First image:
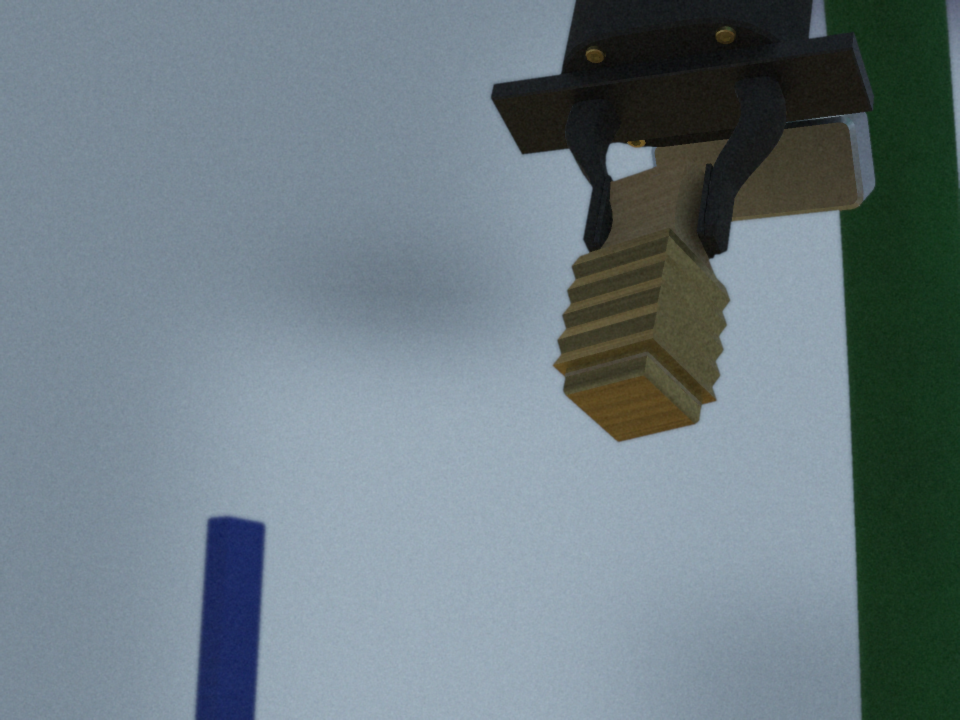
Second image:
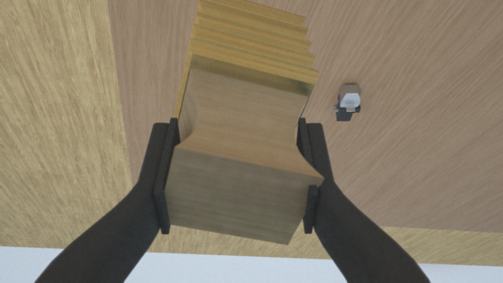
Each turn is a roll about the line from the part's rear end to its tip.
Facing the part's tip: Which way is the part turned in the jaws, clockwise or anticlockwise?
anticlockwise
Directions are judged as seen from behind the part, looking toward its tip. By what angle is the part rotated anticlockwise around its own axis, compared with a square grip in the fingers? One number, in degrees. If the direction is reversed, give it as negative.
-16
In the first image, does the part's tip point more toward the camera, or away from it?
toward
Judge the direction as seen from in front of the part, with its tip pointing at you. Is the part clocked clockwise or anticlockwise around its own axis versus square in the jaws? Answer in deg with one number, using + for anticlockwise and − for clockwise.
+16
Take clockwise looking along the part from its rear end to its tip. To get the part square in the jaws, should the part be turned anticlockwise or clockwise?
anticlockwise
